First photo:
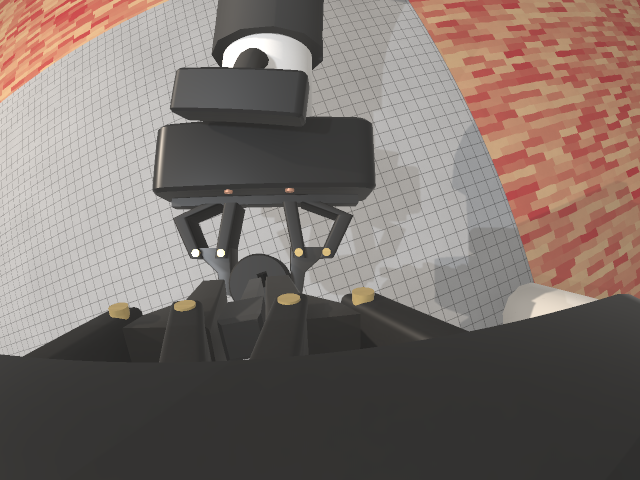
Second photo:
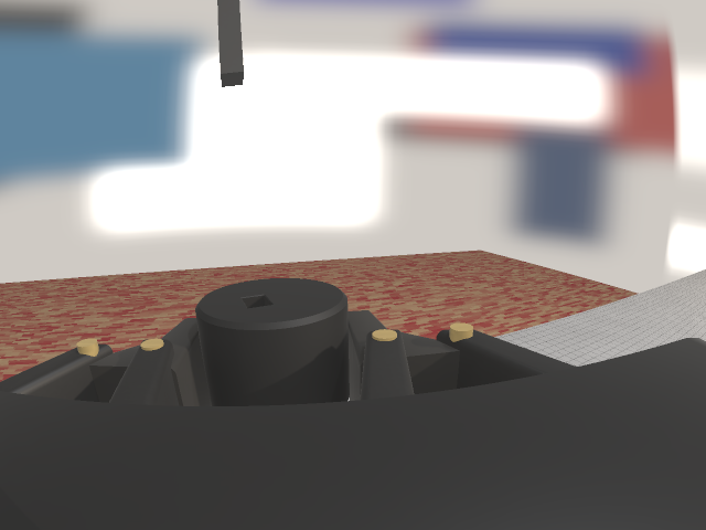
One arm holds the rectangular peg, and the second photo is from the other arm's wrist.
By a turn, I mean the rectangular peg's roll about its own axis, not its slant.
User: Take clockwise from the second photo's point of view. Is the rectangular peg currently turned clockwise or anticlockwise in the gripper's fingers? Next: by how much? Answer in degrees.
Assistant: 7° clockwise

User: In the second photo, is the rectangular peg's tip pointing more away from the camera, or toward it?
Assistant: Toward
